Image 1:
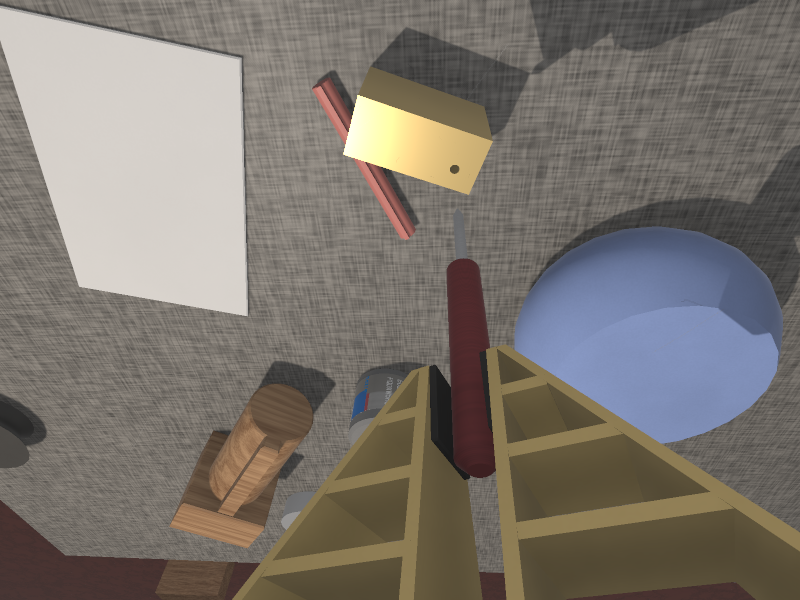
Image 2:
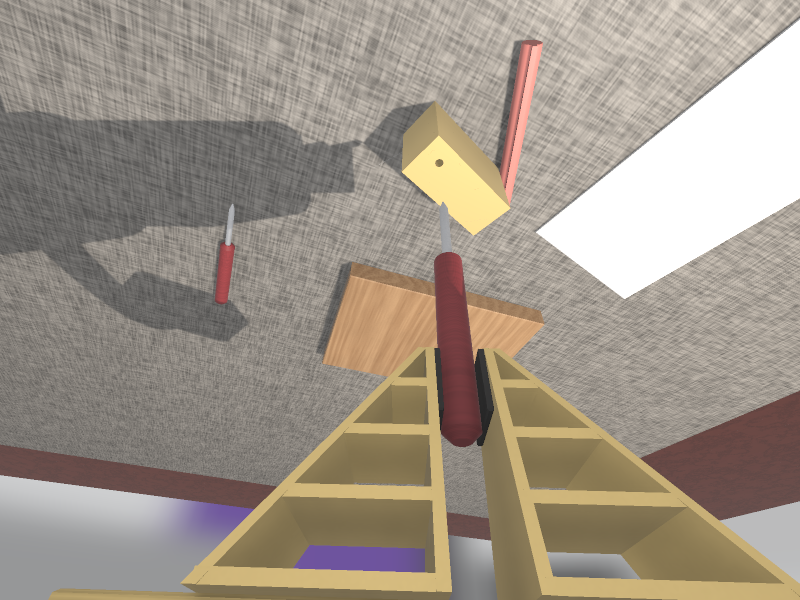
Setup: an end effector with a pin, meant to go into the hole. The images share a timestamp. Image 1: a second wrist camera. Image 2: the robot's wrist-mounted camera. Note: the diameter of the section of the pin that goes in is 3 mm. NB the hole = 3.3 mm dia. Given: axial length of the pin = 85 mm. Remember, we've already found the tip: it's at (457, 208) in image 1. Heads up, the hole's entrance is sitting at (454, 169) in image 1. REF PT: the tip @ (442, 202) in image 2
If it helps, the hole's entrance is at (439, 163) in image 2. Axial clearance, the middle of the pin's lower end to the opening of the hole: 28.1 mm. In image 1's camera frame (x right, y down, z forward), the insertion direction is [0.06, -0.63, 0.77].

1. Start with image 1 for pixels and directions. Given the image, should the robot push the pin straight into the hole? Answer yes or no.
Yes. It's lined up and straight, so slide it straight in.

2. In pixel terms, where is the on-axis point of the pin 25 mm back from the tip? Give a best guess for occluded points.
(461, 256)

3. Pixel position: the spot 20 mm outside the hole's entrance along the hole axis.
(456, 196)

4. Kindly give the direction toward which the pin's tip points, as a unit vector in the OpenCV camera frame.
[0.05, -0.63, 0.78]

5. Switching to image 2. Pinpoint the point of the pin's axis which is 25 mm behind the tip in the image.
(446, 247)

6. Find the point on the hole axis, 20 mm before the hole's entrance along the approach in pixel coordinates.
(441, 189)

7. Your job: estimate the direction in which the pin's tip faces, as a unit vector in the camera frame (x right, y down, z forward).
[0.03, -0.73, 0.68]

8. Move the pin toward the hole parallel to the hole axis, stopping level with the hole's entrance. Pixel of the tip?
(439, 163)

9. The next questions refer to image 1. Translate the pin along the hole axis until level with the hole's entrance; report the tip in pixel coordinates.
(454, 169)

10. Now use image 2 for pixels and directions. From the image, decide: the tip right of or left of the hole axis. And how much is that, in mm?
0.0 mm
